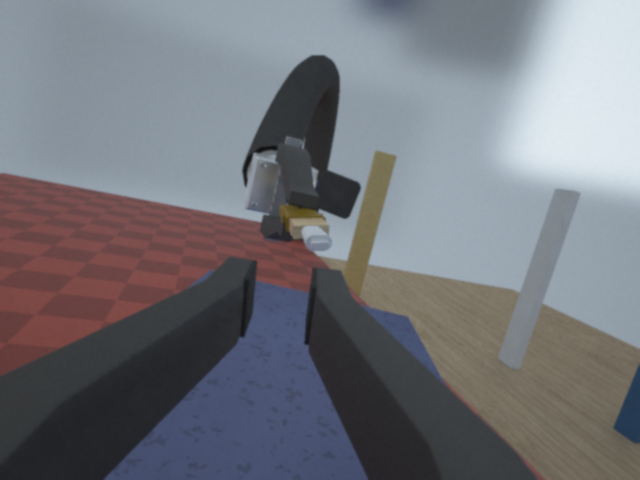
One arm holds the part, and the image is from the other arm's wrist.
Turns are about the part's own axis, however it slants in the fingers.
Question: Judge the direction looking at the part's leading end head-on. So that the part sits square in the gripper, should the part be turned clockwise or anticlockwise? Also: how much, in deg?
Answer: Clockwise, 12°
